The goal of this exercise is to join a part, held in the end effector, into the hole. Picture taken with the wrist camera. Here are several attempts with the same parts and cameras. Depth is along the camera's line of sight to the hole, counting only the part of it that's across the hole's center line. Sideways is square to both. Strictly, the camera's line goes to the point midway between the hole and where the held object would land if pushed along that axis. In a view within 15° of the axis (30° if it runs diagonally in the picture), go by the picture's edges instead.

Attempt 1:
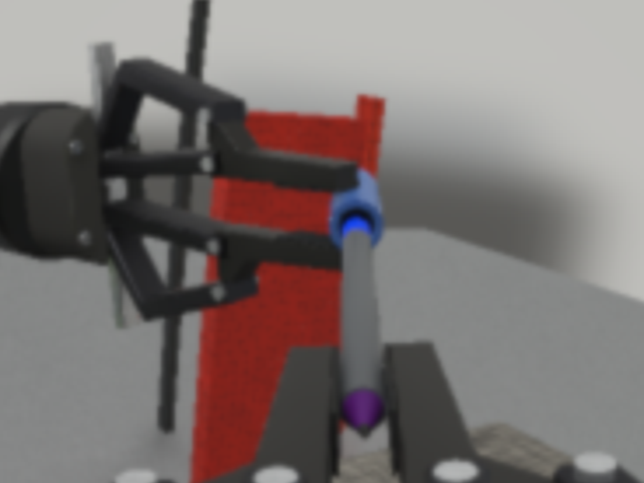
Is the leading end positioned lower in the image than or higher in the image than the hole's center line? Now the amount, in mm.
0.0 mm

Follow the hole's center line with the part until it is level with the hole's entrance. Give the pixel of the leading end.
(356, 226)

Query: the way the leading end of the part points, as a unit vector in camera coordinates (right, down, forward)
[0.01, -0.30, 0.96]

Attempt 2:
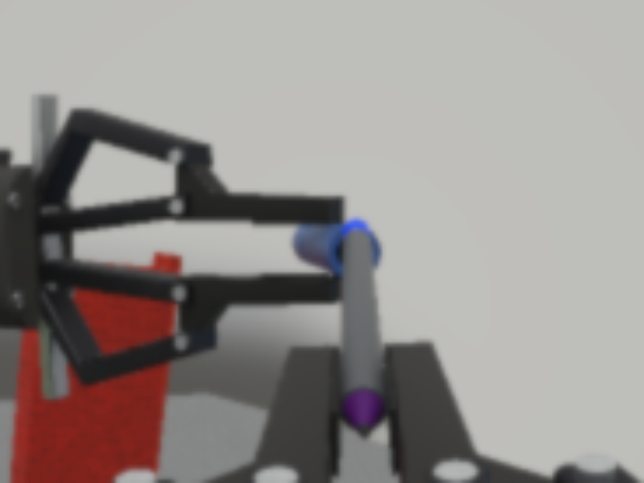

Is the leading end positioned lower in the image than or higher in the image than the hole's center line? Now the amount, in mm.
6.1 mm higher

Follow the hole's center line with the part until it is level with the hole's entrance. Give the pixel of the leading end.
(350, 230)

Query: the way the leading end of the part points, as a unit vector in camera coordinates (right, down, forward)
[0.01, -0.30, 0.96]

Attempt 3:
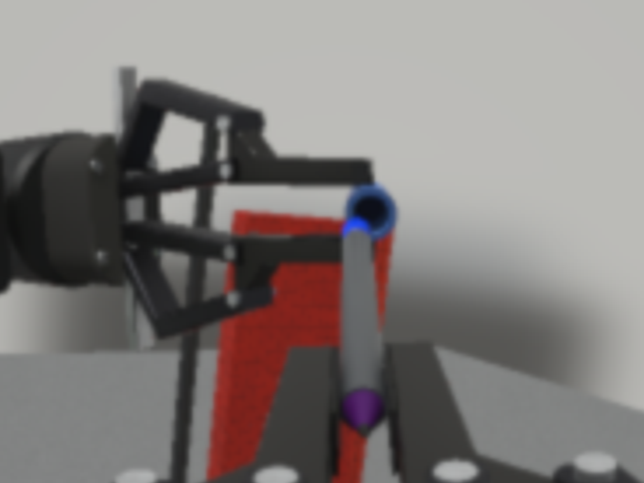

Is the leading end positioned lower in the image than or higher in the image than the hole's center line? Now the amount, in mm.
3.6 mm lower

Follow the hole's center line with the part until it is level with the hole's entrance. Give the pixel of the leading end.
(356, 227)

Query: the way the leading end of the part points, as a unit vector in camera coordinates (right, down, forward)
[0.01, -0.30, 0.96]

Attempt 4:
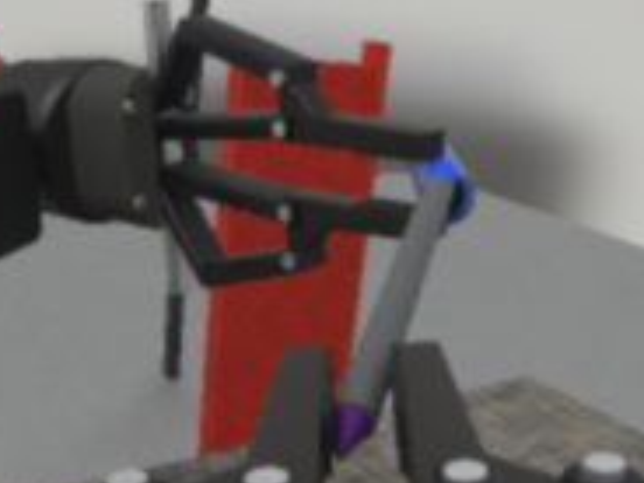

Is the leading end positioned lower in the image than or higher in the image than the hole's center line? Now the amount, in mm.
7.1 mm higher

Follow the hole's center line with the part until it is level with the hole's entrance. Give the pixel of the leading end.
(444, 170)

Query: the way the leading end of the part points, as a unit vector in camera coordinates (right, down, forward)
[0.22, -0.44, 0.87]

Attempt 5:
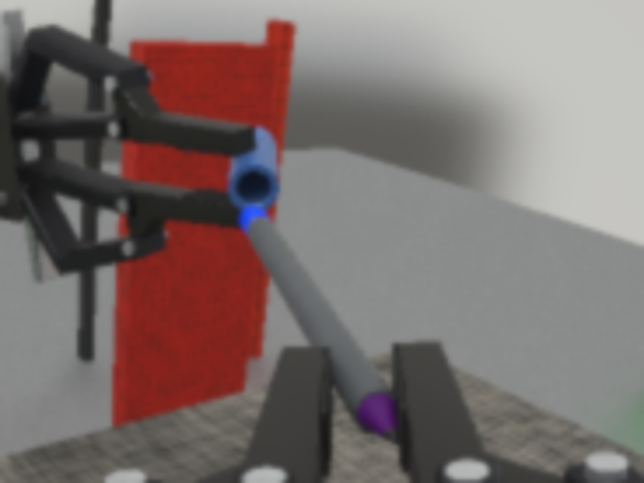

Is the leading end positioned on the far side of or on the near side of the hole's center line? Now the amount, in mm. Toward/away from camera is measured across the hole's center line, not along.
0.4 mm to the far side

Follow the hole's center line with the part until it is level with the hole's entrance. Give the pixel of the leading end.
(253, 189)

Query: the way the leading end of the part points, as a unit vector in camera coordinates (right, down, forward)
[-0.24, -0.33, 0.91]

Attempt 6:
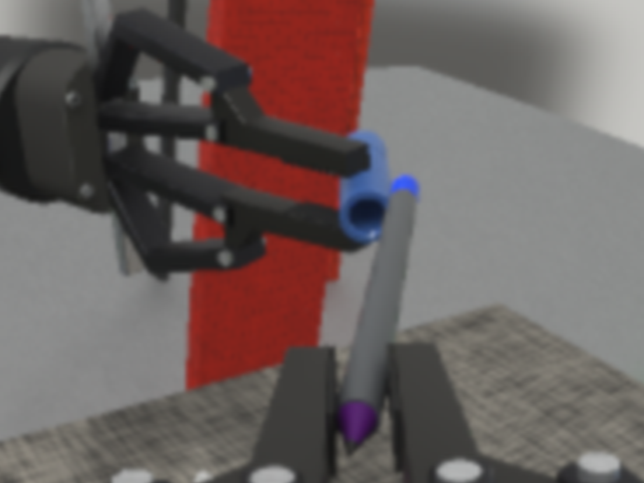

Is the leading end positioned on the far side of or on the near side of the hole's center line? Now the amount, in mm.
7.2 mm to the near side

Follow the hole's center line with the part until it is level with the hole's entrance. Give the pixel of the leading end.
(405, 186)

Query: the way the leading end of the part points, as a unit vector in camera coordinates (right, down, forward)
[0.13, -0.40, 0.91]

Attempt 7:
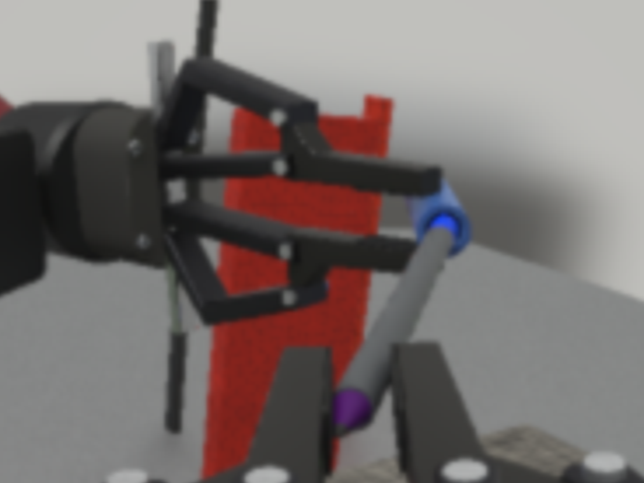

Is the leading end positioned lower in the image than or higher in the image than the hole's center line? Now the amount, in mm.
1.7 mm higher

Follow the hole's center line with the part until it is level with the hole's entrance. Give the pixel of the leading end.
(443, 225)

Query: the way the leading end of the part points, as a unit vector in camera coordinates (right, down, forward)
[0.22, -0.30, 0.93]

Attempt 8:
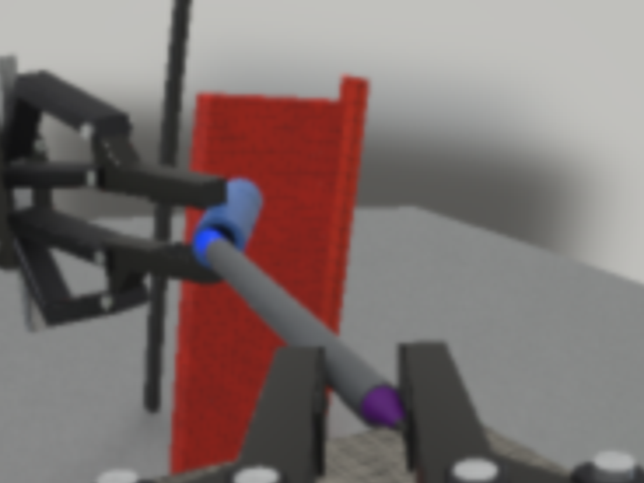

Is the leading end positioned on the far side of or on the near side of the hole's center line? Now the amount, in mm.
2.9 mm to the near side

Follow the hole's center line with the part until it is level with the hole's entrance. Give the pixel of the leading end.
(214, 230)

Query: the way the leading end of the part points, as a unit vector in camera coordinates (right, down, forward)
[-0.34, -0.27, 0.90]
